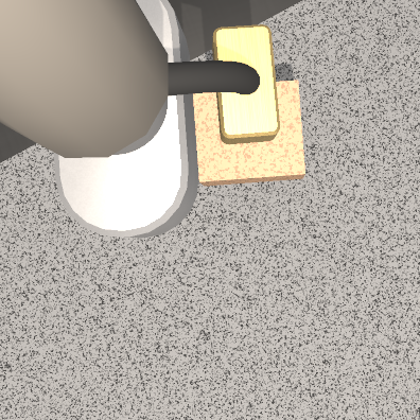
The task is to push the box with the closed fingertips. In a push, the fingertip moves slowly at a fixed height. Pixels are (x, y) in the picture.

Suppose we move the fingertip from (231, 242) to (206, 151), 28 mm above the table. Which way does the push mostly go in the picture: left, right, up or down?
up

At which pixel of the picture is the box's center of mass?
(249, 134)

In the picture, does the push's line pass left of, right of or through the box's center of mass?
Left of it

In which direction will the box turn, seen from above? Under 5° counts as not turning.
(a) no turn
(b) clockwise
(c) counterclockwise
b
